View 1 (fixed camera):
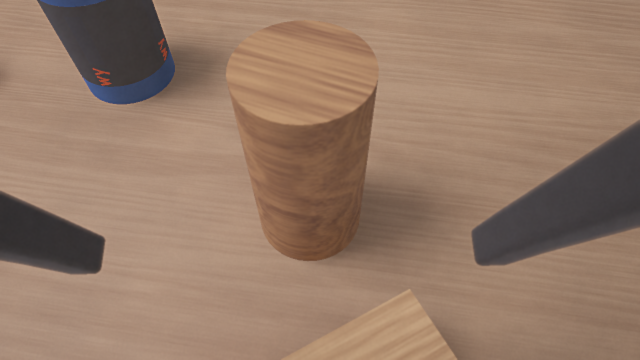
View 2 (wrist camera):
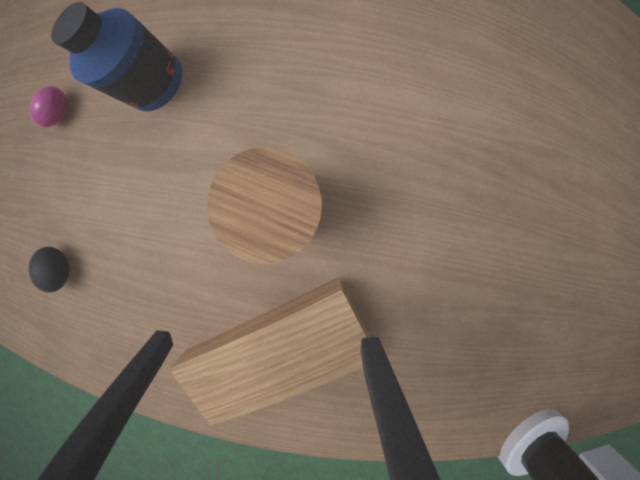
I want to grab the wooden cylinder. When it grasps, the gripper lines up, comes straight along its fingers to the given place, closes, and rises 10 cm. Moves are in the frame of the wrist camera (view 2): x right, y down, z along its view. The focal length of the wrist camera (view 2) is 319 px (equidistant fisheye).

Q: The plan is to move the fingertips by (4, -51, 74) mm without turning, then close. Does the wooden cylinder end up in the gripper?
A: No.

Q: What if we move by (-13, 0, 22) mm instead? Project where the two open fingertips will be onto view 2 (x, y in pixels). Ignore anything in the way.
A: (169, 327) and (332, 333)

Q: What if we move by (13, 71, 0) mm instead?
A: (209, 453) and (378, 458)

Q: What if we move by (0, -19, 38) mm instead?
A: (196, 292) and (353, 294)

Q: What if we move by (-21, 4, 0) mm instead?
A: (139, 341) and (317, 353)
